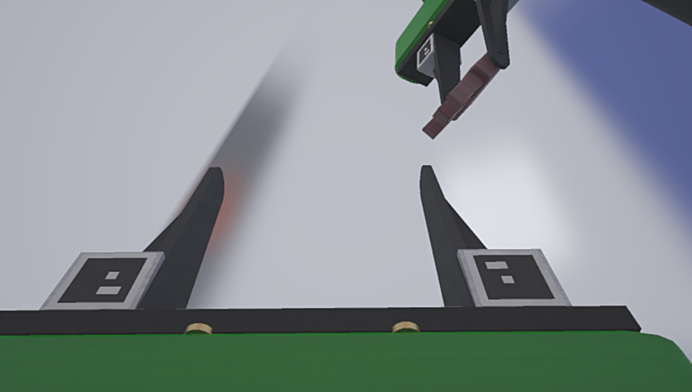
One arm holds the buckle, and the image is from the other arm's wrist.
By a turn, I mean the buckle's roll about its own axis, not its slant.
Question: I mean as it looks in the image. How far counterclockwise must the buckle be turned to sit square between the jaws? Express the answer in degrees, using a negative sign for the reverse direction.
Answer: -5
